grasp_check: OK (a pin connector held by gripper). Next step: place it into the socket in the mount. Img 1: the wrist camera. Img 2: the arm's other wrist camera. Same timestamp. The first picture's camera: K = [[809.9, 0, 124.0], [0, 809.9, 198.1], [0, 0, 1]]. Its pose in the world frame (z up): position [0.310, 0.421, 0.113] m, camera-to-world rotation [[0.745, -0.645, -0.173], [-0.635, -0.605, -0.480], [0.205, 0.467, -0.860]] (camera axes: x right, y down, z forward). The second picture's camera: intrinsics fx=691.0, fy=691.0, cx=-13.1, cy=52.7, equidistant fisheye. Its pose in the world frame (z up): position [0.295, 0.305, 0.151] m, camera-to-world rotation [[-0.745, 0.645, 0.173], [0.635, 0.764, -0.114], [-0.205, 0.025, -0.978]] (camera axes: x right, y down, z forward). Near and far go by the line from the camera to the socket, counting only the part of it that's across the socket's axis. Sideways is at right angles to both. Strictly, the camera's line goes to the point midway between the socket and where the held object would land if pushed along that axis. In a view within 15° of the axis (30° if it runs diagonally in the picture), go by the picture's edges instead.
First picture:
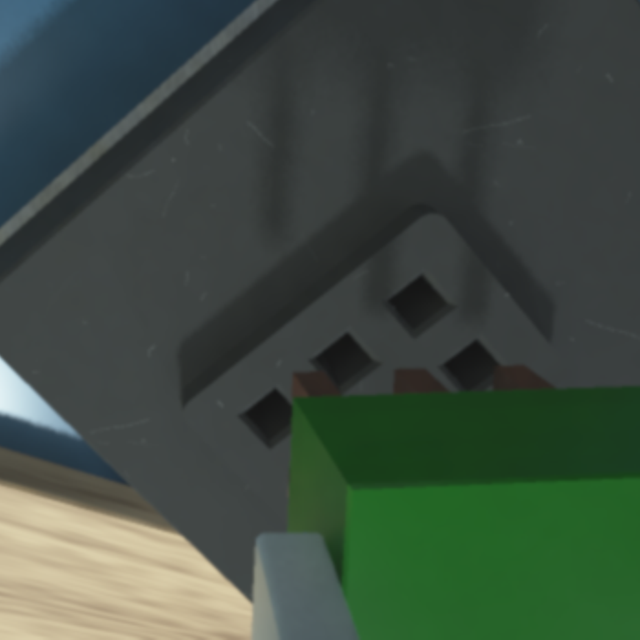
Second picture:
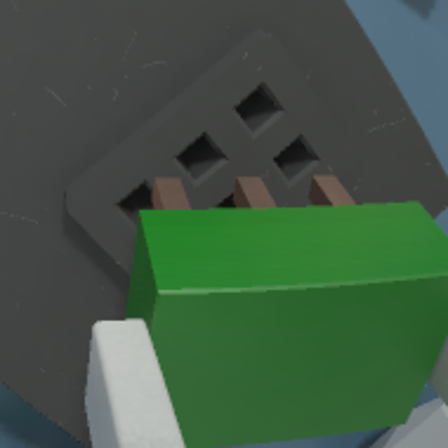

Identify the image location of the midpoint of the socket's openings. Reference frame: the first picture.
(373, 392)

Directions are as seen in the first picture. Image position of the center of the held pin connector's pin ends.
(405, 430)

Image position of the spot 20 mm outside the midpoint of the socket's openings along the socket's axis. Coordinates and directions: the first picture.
(428, 483)

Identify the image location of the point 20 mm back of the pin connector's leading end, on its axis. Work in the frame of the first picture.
(492, 532)

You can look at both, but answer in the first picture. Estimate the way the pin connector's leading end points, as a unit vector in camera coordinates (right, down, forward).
[-0.07, -0.20, 0.98]

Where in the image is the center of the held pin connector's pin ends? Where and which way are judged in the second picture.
(239, 223)

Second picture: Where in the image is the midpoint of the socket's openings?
(220, 184)

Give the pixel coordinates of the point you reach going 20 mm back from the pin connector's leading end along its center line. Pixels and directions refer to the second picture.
(277, 308)

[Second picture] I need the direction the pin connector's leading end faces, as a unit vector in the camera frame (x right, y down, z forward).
[0.07, -0.32, 0.95]

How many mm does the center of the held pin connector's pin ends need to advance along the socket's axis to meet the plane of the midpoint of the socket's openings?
11.1 mm

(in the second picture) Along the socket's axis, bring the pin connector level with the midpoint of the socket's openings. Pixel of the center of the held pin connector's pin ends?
(217, 190)

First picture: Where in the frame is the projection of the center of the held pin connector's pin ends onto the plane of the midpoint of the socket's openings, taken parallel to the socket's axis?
(376, 385)

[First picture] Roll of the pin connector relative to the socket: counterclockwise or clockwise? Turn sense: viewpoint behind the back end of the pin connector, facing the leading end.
Clockwise

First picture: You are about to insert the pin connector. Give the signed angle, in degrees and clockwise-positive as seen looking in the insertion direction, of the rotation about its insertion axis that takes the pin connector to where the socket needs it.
-42°

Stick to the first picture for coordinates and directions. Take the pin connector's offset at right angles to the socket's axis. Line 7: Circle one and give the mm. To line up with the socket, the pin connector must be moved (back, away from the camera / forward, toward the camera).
Back, away from the camera, 0.7 mm

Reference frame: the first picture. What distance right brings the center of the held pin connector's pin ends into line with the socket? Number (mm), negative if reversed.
-0.9

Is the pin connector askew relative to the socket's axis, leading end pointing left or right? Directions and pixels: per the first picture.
Left

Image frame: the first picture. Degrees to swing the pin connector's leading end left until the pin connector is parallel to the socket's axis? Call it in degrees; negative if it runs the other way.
-5
